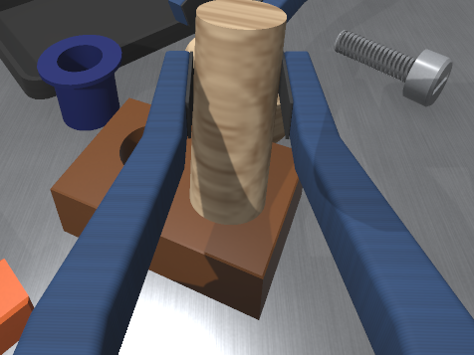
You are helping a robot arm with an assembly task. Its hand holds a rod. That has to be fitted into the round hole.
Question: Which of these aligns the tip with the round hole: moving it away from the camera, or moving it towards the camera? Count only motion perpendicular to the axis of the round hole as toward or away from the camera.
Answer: Away

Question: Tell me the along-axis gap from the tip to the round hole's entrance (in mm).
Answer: 5.0

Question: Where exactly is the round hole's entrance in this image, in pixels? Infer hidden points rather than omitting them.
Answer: [152, 148]

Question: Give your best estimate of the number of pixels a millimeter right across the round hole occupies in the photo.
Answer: 3.0

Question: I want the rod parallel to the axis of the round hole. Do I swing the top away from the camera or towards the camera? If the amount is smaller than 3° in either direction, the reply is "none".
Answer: Towards

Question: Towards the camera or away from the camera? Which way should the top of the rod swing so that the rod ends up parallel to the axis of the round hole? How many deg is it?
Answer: 11° towards

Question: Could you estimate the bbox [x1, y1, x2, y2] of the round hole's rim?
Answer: [119, 124, 186, 175]

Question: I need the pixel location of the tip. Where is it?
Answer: [227, 196]

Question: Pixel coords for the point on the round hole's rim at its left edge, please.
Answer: [119, 151]

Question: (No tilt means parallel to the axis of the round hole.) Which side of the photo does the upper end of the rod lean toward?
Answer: The right.

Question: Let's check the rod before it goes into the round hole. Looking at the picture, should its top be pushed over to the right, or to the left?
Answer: Left

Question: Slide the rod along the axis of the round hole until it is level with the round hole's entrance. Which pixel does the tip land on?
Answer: [227, 207]

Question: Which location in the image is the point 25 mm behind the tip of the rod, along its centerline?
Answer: [232, 122]

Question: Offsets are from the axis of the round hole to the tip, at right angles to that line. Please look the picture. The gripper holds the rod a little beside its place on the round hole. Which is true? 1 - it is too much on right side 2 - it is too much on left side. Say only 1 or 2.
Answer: 1

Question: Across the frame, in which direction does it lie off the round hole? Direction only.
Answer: right

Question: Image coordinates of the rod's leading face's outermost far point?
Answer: [222, 171]

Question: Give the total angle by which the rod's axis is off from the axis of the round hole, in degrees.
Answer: 12
